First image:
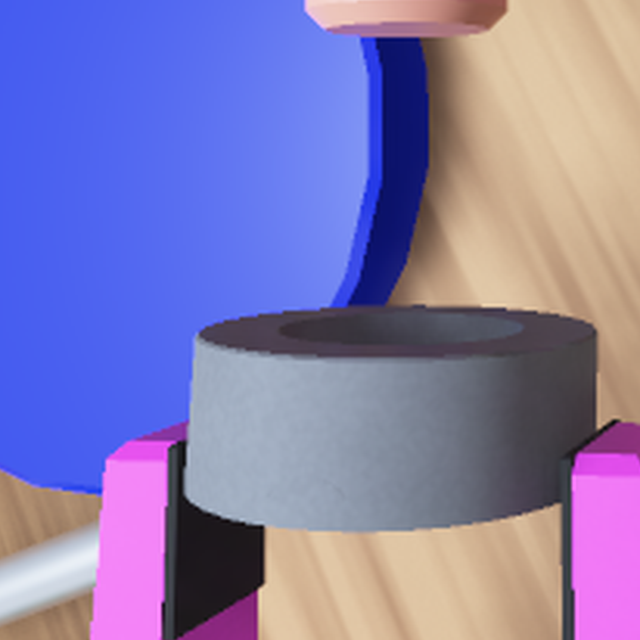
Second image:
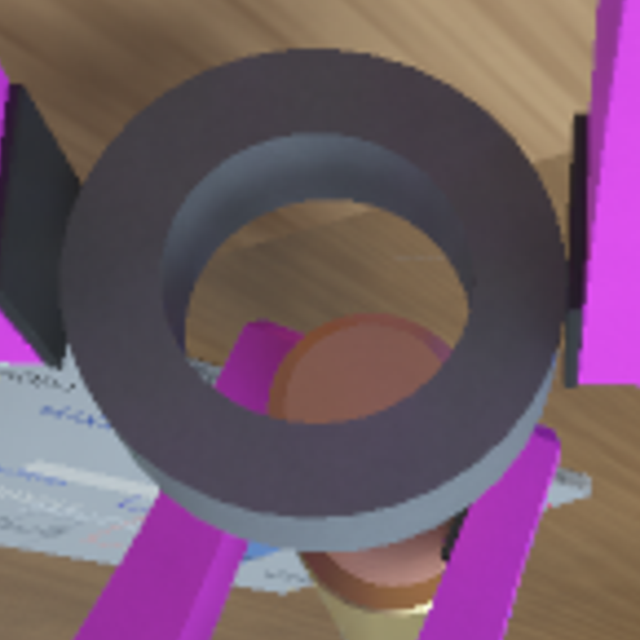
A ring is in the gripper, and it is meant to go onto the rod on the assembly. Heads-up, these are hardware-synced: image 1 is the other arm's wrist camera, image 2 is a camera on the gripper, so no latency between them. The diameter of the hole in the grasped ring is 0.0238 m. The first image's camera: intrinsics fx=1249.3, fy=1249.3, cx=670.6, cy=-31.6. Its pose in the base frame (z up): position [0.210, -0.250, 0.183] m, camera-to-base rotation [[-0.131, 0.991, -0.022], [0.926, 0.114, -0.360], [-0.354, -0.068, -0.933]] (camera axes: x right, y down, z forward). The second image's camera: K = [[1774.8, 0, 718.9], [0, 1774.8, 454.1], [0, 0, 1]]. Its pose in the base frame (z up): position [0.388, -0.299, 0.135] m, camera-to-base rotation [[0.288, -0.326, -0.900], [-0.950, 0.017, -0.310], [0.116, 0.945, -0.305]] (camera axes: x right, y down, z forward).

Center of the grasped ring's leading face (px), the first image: x=403, y=327
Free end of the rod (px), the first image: x=408, y=30
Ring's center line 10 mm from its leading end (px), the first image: x=398, y=433
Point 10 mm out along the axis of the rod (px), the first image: x=407, y=126
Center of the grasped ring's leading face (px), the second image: x=330, y=330
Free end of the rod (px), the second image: x=369, y=402
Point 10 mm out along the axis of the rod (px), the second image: x=361, y=372
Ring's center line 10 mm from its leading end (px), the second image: x=322, y=291
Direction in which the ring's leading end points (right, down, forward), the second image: [-0.15, 0.24, 0.96]
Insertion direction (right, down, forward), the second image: [-0.11, 0.26, 0.96]
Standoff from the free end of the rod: 29.8 mm
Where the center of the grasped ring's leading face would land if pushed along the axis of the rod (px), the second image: x=358, y=426
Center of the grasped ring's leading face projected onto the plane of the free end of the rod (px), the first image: x=405, y=27
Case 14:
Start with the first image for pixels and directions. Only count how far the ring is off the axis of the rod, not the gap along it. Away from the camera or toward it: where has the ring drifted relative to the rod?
Toward it
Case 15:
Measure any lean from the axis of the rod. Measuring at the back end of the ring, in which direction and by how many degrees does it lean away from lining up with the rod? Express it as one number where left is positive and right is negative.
+2°
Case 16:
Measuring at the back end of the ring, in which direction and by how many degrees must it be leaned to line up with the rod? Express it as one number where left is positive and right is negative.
-2°
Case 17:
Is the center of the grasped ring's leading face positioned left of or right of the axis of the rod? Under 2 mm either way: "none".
none
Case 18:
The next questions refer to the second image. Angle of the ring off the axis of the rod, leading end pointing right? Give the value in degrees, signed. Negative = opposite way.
-2
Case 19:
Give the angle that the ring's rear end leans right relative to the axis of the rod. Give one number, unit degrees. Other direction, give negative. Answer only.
2
